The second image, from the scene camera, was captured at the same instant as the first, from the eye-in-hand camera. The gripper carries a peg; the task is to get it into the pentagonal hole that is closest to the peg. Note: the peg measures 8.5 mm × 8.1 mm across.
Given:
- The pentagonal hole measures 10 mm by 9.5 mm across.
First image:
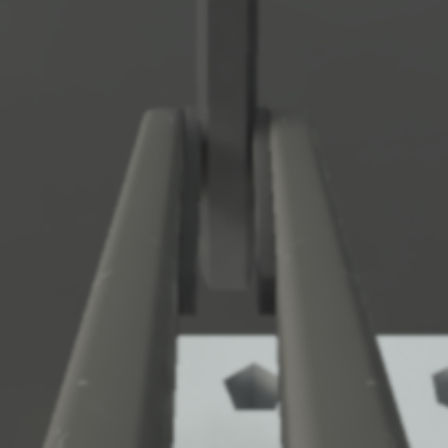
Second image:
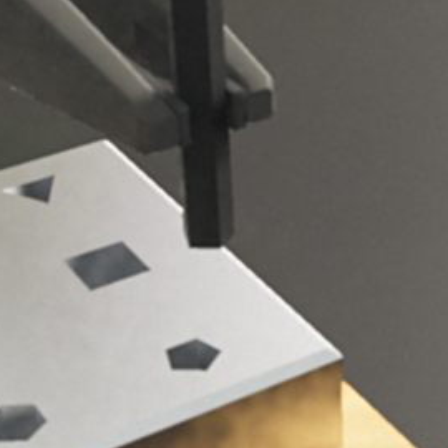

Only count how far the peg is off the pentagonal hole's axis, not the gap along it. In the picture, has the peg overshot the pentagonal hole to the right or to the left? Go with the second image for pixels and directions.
It has overshot to the right.
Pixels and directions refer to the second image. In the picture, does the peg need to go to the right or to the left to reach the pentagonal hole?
It needs to go to the left.
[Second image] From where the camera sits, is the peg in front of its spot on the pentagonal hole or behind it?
behind
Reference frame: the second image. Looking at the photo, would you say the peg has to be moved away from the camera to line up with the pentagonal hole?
No
